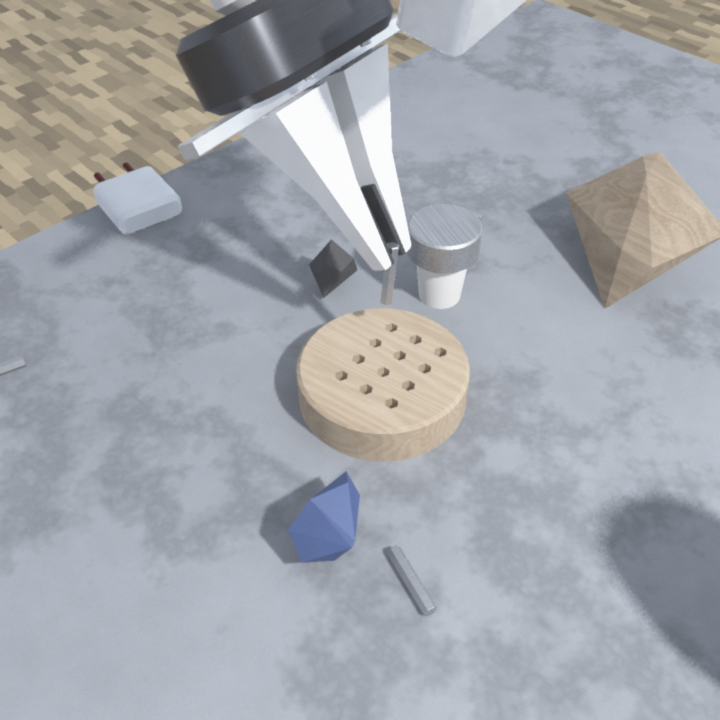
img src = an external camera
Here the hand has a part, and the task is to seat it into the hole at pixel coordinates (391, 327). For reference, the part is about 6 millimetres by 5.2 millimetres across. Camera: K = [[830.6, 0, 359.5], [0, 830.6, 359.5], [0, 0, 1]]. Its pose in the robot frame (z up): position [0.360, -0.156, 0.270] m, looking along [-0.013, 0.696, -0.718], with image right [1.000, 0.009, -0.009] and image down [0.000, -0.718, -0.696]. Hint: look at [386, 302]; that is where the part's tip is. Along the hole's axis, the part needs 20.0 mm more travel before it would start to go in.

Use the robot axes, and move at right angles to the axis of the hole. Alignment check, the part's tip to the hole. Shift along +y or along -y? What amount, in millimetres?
+y, 4.1 mm
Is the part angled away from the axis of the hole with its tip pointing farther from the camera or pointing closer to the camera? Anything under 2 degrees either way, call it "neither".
Closer
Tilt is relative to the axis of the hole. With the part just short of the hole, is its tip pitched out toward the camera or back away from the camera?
Out toward the camera
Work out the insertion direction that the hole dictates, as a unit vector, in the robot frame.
[0.00, 0.00, -1.00]
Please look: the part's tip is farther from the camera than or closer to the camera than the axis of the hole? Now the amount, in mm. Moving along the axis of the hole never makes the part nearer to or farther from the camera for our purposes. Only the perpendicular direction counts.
Closer, 4.2 mm
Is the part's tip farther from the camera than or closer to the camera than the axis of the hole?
Closer
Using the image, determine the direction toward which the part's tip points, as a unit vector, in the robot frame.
[-0.09, -0.12, -0.99]
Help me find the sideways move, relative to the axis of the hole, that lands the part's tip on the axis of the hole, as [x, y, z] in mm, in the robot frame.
[2.8, 4.1, 0.0]
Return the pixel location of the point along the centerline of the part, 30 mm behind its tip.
[392, 245]
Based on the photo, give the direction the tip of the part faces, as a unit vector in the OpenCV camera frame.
[-0.08, 0.77, 0.63]
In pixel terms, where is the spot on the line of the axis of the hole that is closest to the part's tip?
[392, 296]
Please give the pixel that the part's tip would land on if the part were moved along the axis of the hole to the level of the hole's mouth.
[385, 333]
